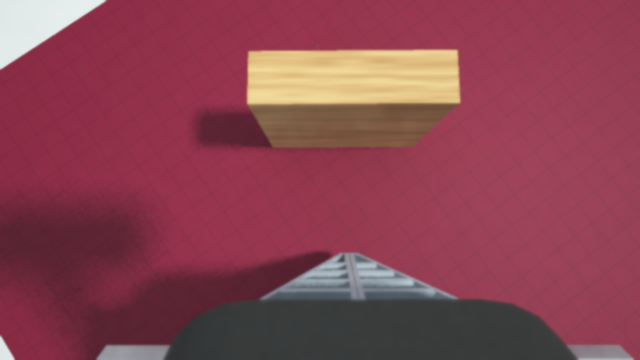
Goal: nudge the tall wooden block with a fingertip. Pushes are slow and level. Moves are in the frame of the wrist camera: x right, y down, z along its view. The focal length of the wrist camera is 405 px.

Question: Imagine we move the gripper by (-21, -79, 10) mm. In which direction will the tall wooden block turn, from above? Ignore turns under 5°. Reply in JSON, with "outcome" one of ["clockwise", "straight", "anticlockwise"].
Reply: {"outcome": "clockwise"}
